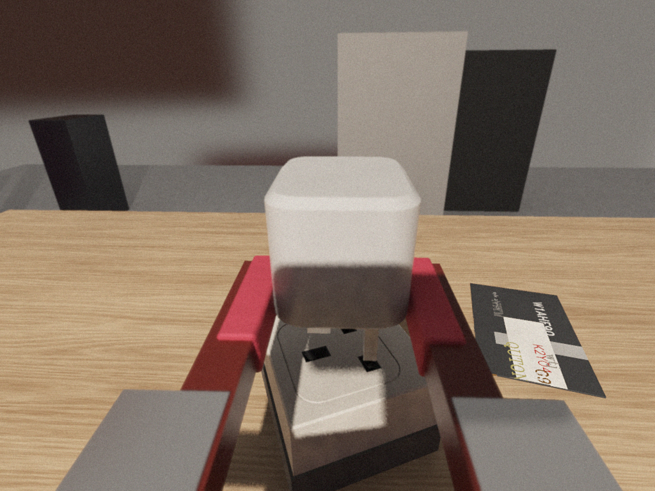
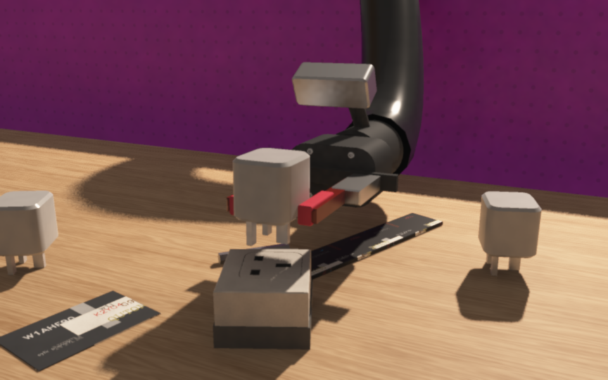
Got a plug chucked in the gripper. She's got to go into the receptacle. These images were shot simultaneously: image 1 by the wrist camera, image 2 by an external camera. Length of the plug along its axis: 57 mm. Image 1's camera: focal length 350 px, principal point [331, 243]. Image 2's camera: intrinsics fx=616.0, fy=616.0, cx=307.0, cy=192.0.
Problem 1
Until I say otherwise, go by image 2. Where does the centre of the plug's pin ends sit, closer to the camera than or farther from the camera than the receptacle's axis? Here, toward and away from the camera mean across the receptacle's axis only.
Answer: farther
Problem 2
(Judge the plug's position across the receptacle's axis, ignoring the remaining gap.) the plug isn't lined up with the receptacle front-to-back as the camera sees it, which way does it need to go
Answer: forward, toward the camera
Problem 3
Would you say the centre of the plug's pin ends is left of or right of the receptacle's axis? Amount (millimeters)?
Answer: right, 1 mm
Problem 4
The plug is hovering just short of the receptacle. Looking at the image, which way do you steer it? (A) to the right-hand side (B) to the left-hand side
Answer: B
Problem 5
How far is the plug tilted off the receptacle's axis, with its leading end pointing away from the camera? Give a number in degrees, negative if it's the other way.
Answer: -2
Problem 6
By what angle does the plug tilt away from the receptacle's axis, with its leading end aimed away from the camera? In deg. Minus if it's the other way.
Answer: -2
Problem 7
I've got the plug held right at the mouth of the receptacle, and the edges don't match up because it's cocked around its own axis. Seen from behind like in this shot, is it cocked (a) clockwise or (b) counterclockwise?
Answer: a
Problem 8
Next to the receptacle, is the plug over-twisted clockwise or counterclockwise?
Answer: clockwise
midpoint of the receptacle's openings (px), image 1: [334, 349]
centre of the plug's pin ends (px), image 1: [340, 330]
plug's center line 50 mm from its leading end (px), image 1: [342, 196]
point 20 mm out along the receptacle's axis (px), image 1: [334, 306]
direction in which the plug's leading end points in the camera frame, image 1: [0.00, 0.89, 0.46]
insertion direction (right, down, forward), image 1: [0.01, 0.90, 0.43]
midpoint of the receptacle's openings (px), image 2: [271, 265]
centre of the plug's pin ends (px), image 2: [272, 241]
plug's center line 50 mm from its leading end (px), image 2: [272, 165]
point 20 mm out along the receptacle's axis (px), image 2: [271, 236]
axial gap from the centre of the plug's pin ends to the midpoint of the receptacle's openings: 14 mm
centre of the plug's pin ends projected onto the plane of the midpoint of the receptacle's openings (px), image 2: [272, 261]
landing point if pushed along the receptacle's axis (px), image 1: [340, 360]
